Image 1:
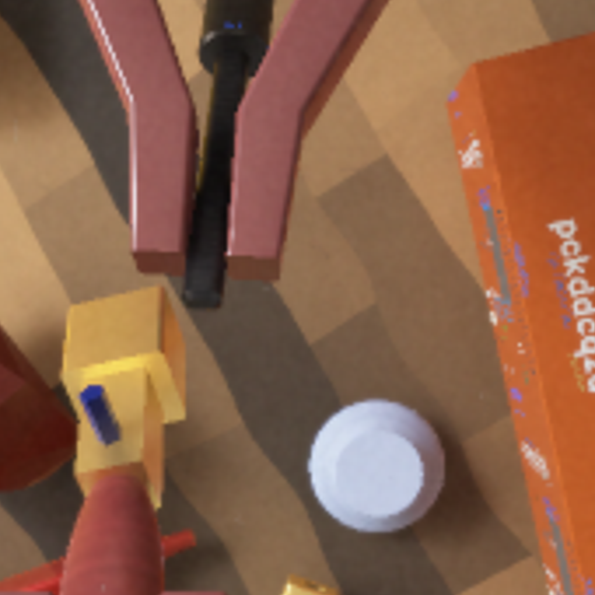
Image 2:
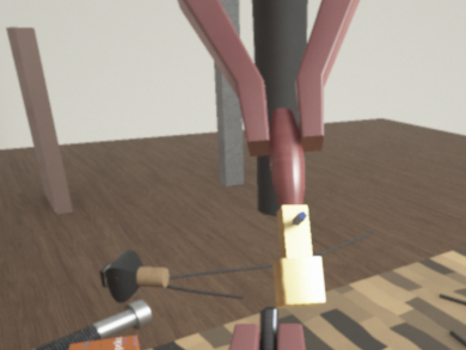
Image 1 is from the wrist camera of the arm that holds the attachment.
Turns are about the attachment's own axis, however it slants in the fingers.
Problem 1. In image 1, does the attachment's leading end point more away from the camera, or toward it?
Away
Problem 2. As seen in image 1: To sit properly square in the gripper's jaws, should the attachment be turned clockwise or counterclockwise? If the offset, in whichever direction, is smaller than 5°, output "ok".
Clockwise
